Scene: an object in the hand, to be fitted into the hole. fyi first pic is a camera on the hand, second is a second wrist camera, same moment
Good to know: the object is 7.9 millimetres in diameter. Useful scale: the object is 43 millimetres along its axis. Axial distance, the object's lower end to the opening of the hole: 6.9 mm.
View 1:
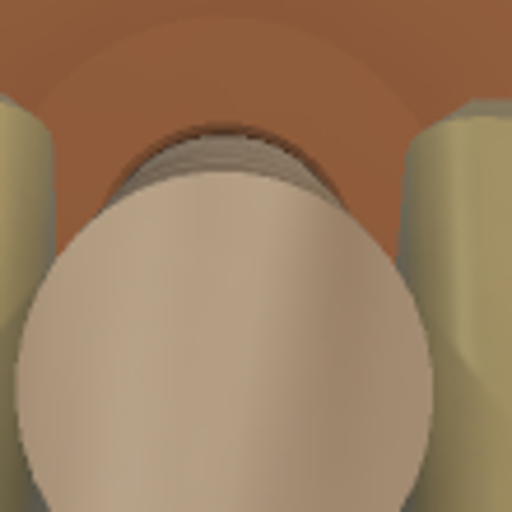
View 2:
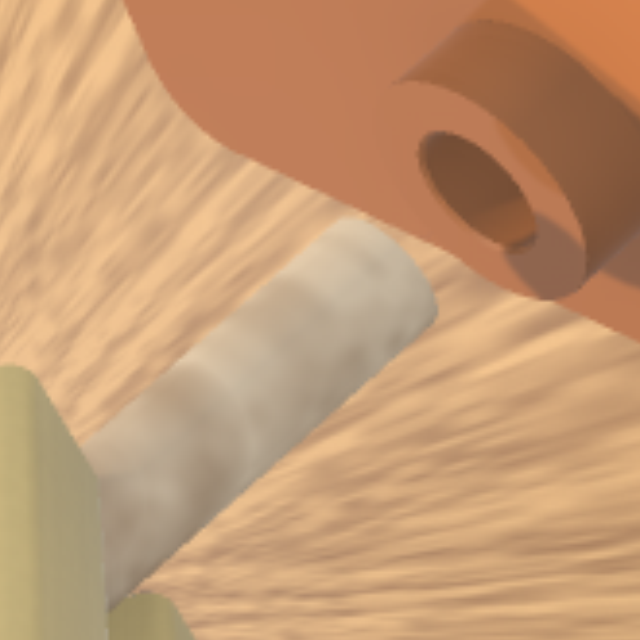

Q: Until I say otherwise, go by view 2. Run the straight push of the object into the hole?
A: Yes. It's lined up and straight, so push it straight in.
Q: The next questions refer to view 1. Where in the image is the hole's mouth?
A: (223, 262)
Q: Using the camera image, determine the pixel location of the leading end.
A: (224, 269)
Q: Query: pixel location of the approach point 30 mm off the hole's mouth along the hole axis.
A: (223, 323)
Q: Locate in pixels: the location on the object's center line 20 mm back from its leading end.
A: (224, 311)
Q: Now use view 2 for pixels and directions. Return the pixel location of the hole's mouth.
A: (476, 193)
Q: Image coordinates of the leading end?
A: (384, 272)
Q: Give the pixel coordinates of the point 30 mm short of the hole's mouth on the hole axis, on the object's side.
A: (81, 543)
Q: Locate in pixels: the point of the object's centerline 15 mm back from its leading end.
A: (187, 446)
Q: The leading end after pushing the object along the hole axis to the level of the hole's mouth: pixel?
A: (474, 192)
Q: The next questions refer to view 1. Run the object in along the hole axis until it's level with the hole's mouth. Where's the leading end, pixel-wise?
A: (224, 257)
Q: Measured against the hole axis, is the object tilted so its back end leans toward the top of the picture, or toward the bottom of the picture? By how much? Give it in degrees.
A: 0°
